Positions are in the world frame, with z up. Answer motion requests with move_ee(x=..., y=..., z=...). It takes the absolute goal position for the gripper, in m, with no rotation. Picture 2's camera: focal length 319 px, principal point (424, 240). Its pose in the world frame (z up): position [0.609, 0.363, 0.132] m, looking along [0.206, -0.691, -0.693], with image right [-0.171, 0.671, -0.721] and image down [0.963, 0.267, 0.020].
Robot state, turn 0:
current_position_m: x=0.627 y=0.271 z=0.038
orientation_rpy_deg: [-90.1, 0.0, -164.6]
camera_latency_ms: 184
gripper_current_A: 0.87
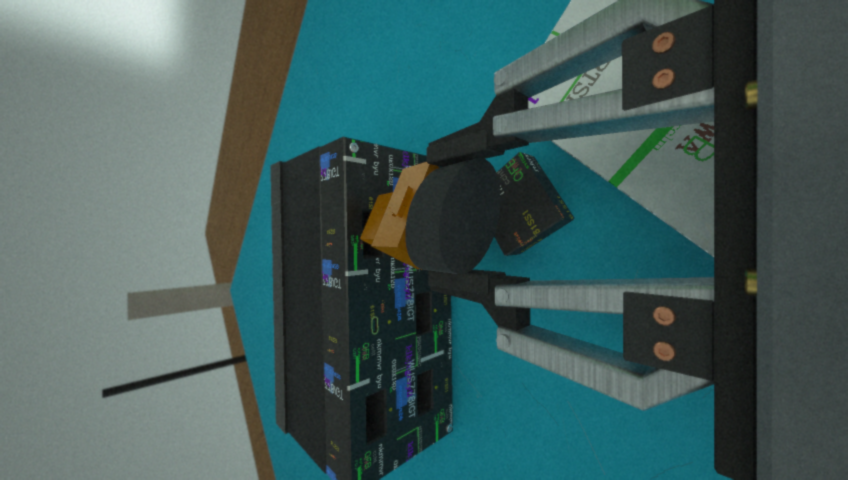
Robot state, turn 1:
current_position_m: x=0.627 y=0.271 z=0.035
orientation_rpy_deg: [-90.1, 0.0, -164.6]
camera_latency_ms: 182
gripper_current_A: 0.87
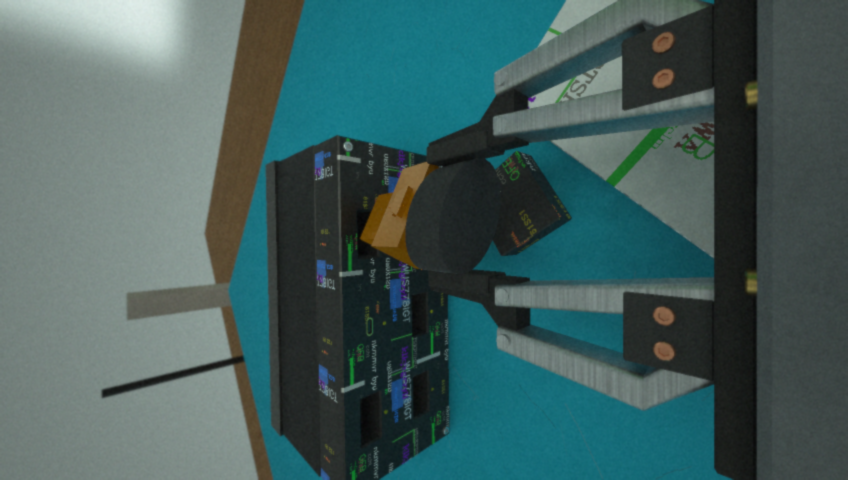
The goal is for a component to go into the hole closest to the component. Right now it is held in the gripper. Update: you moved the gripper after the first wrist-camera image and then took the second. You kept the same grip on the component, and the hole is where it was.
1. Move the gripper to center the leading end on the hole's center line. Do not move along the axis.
move_ee(x=0.633, y=0.273, z=0.034)
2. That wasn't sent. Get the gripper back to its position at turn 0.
move_ee(x=0.627, y=0.271, z=0.038)
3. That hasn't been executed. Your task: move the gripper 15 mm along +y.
move_ee(x=0.627, y=0.286, z=0.035)
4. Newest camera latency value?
182 ms
